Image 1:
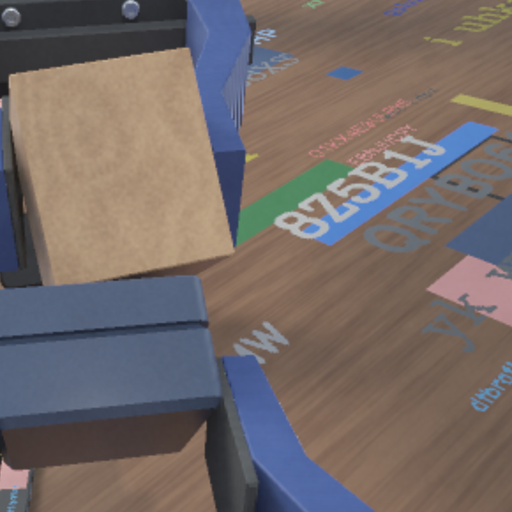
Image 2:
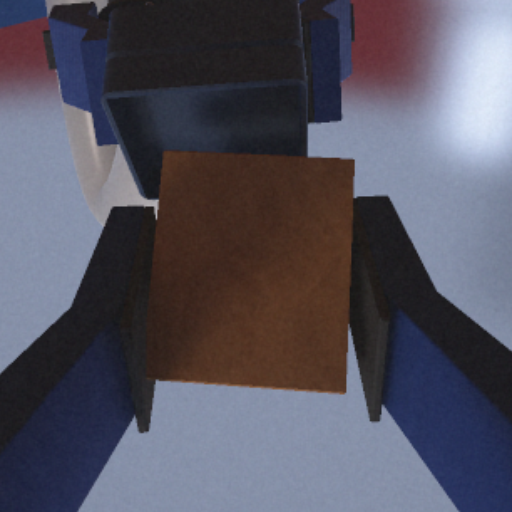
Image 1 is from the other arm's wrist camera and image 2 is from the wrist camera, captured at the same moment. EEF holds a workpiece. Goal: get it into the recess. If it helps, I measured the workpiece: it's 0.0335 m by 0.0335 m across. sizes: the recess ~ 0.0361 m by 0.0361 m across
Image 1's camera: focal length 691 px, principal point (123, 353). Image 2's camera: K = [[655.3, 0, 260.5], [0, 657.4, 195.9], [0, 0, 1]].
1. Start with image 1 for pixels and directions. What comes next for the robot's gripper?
Swing the workpiece's back end 5 deg to the right and 19 deg away from the viewer, pivoting on its leading end. Shift the workpiece 9.7 mm to the left and 1.8 mm toward the viewer. Then guide it straight in.
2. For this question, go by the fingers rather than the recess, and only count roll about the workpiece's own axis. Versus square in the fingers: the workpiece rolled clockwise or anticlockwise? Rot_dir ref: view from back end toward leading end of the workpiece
Anticlockwise
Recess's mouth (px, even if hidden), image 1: (89, 324)
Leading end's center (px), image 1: (132, 284)
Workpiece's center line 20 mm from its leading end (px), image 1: (111, 188)
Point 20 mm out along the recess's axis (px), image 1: (78, 235)
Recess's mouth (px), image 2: (214, 148)
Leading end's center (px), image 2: (264, 177)
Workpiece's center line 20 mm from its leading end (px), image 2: (257, 277)
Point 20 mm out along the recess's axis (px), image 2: (215, 234)
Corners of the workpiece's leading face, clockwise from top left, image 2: (163, 149), (354, 158), (343, 199), (194, 191)
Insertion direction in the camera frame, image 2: [-0.04, -0.86, 0.52]
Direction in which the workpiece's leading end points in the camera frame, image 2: [0.07, -0.98, 0.21]
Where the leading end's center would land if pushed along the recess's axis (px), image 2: (262, 143)
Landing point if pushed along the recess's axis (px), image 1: (137, 320)
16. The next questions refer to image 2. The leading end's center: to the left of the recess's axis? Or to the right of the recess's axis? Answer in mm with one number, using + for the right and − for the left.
9.8
